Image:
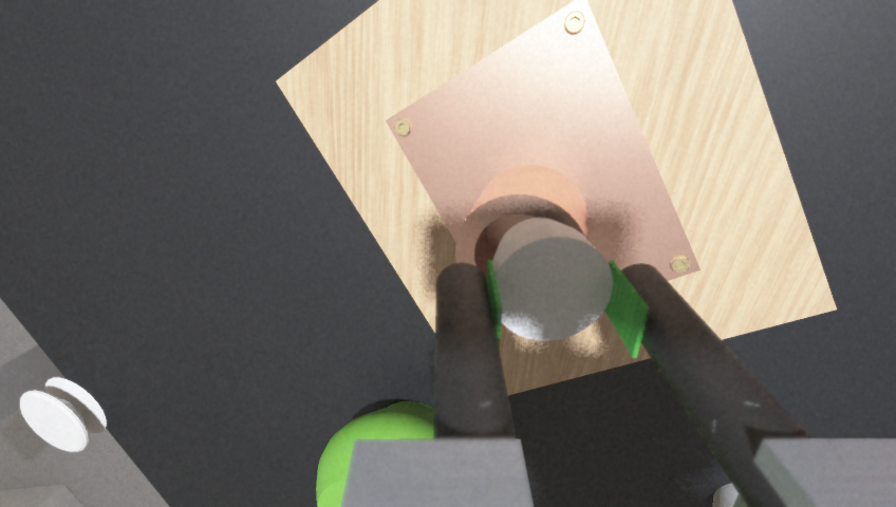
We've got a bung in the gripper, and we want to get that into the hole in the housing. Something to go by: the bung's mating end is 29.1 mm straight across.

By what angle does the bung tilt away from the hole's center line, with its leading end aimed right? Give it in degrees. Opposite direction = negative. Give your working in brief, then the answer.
Leading end at [535, 253]
20 mm back along its center line: [550, 287]
If it were straight, that would be at [528, 285]
The difference has a component of 21.1 px right
At about 3.93 px/mm, that's 21.1 / 3.93 = 5.4 mm
Its back end leans asin(5.4 / 20) = 16° that way, so its leading end points left
Answer: -16

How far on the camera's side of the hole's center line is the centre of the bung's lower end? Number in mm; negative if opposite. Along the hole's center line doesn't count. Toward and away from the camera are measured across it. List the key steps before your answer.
Leading end at [535, 253], hole at [519, 258]
Gap along the axis ≈ 5.6 mm
Pushed straight in, it lands at [536, 246]
Its miss has a component of 15.6 px closer to the camera
Scale that way ≈ 2.89 px/mm
Offset = 15.6 / 2.89 = 5.4 mm
Answer: 5.4

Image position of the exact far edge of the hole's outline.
[510, 296]

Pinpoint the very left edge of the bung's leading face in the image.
[497, 249]

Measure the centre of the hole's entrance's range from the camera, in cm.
14.5 cm

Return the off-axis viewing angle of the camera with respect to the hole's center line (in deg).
26°

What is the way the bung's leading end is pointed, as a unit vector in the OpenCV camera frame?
[-0.01, -0.45, 0.90]
